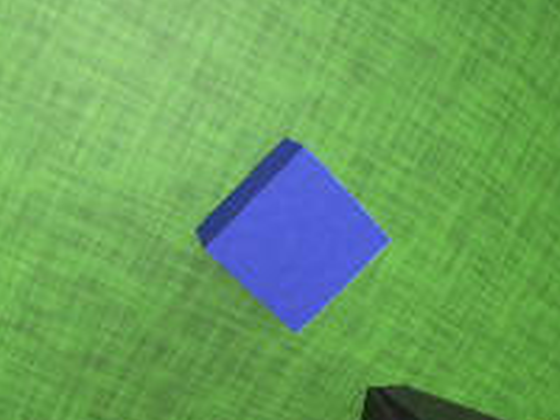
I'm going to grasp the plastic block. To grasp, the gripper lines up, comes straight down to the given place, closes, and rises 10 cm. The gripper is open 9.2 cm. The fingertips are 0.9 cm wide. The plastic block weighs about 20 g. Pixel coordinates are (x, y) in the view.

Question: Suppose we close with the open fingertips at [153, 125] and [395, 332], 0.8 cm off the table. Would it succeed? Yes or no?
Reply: Yes
